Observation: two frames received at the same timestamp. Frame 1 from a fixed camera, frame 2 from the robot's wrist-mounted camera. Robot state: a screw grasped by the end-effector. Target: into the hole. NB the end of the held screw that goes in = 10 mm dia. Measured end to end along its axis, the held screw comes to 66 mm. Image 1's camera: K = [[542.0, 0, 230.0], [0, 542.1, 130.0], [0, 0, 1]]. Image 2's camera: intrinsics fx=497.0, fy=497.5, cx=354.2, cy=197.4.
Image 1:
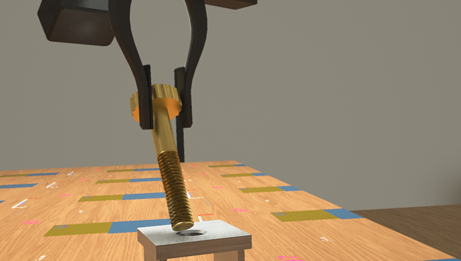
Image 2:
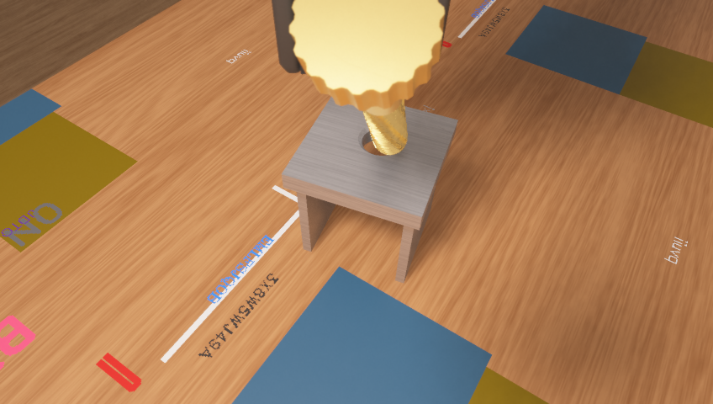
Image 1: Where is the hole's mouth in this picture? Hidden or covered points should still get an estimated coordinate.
(191, 232)

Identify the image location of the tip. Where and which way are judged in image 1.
(183, 227)

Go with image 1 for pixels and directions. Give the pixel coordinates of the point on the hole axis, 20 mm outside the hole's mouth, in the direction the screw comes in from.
(189, 185)

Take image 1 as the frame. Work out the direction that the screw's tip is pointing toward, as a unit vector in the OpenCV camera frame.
[0.25, 0.86, -0.45]

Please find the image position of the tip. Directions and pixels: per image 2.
(390, 138)

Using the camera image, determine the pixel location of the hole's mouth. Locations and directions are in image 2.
(380, 139)

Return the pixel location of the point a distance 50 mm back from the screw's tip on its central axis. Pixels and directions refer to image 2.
(374, 64)

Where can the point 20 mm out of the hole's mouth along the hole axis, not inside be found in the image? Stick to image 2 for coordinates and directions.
(385, 83)

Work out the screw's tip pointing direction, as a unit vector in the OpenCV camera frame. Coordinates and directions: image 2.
[0.13, 0.16, 0.98]

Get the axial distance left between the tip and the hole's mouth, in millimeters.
2 mm

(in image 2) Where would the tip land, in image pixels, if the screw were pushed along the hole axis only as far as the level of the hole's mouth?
(389, 145)

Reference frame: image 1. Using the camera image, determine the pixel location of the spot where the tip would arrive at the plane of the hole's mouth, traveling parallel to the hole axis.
(183, 232)

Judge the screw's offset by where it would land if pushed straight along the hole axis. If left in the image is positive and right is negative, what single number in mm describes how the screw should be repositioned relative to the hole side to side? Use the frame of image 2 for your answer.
+3 mm

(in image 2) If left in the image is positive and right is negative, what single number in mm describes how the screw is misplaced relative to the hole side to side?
-3 mm

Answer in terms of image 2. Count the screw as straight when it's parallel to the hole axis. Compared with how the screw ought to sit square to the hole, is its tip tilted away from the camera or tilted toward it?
Away from the camera

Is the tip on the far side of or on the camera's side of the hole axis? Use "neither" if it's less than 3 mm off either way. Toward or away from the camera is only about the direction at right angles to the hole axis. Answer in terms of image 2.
neither

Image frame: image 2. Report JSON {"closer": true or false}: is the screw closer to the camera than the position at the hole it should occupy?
{"closer": true}
